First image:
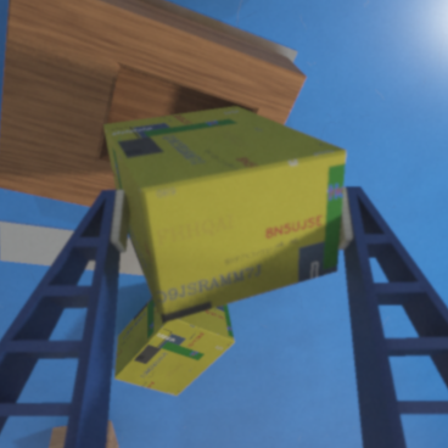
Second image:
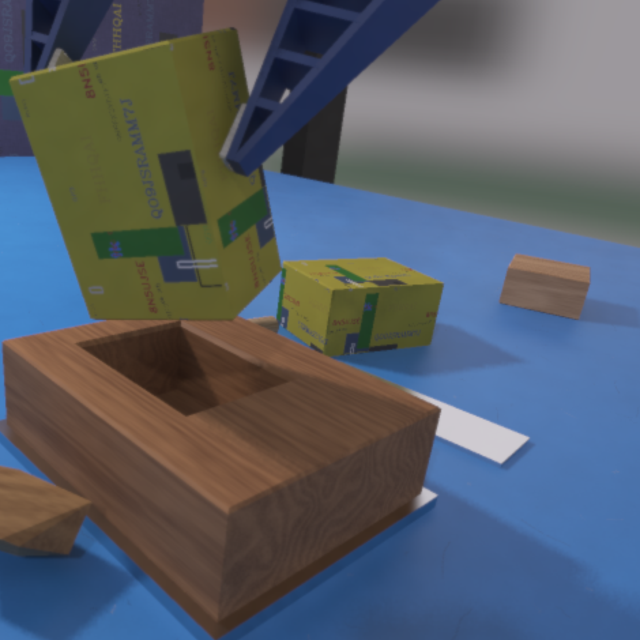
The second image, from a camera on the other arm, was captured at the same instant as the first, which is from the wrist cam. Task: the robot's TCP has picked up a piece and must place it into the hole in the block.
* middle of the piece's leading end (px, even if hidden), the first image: (178, 160)
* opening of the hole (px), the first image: (175, 136)
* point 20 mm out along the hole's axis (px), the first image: (178, 157)
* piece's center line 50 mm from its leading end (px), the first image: (224, 207)
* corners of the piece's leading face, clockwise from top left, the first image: (105, 125), (234, 108), (238, 188), (122, 212)
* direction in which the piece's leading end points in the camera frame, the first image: [-0.36, -0.39, 0.85]
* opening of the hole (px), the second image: (183, 360)
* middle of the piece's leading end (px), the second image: (187, 296)
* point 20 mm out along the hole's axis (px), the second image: (186, 302)
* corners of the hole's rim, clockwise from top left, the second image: (80, 343), (180, 322), (290, 378), (186, 412)
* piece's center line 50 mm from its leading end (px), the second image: (144, 131)
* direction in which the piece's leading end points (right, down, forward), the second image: [0.20, 0.87, 0.45]
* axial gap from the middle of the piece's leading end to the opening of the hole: 22.0 mm
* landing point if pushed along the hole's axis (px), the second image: (183, 360)
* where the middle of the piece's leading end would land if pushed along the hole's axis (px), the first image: (175, 136)

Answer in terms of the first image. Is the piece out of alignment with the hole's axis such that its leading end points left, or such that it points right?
left

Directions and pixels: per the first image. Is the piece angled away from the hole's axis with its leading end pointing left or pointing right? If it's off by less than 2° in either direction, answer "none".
left

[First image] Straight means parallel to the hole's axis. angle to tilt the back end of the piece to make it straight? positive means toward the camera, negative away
-11°

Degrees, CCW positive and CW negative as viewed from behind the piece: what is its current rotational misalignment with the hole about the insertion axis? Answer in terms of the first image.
21°

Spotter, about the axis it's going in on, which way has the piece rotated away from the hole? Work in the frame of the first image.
Counterclockwise

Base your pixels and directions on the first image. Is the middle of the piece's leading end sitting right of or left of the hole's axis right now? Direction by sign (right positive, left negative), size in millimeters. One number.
-0.1
